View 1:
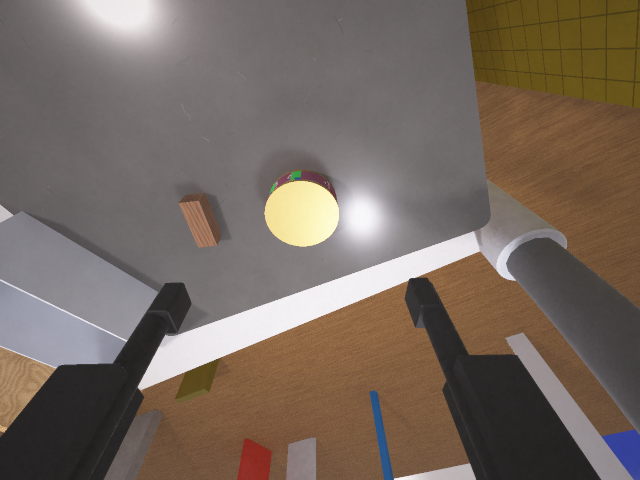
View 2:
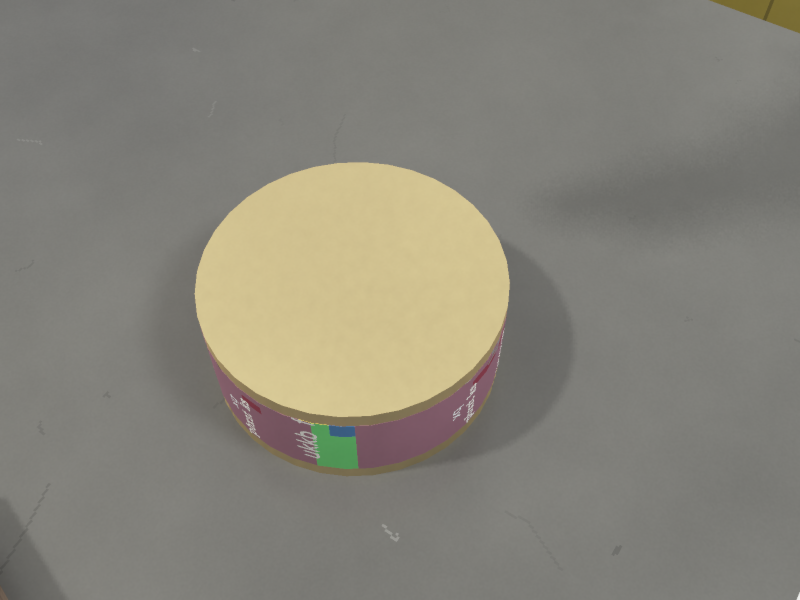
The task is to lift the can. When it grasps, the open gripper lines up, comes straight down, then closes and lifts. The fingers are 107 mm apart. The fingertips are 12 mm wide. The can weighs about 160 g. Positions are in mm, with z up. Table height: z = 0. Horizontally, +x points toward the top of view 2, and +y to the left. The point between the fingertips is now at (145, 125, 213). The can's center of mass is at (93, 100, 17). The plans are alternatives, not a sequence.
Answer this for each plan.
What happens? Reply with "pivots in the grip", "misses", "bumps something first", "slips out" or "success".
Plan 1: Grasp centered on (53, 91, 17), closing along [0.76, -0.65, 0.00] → bumps something first
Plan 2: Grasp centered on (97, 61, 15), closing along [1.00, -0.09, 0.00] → slips out
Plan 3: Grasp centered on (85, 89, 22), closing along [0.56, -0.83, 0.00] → success
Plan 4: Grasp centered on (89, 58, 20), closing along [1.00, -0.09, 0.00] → slips out
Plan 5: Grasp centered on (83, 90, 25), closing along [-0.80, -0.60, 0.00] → bumps something first
